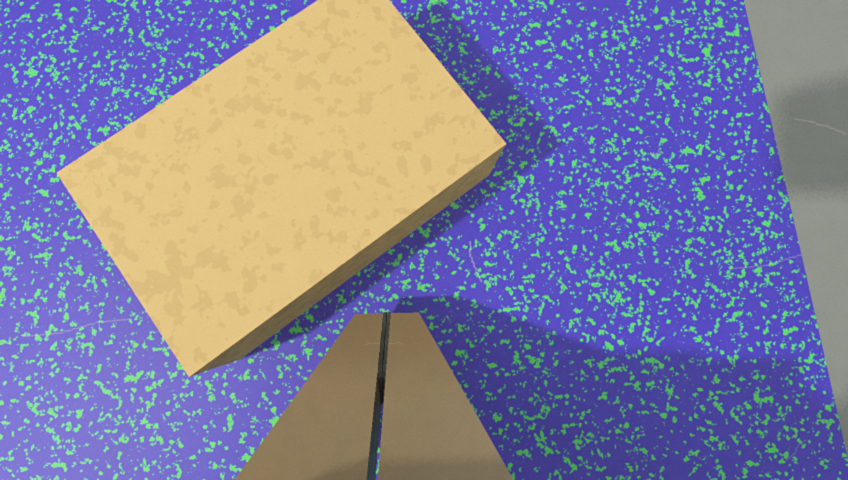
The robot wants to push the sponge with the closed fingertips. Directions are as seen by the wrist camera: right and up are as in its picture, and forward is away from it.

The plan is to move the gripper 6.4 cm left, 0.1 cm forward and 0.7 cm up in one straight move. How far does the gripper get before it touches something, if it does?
About 1.8 cm

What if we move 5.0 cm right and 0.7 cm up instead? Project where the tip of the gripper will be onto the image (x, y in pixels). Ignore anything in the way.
(560, 299)

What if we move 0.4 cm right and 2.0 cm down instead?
(401, 394)

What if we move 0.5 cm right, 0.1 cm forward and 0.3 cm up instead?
(405, 315)
